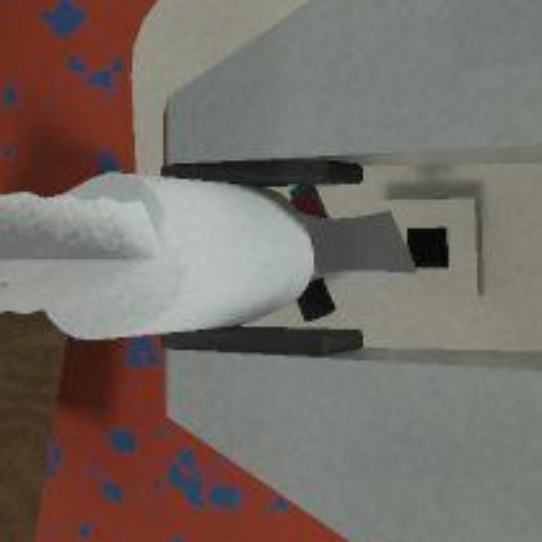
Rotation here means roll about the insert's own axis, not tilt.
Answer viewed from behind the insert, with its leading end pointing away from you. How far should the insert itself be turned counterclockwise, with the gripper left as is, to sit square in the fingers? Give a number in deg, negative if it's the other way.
-24
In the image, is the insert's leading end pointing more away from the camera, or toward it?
Away
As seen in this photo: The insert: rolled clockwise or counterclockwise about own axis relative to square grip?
Counterclockwise
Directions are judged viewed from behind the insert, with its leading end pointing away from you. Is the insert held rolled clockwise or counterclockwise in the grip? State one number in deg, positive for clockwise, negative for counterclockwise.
-24
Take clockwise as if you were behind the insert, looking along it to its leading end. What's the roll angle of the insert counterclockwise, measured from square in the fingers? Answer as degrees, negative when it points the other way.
+24
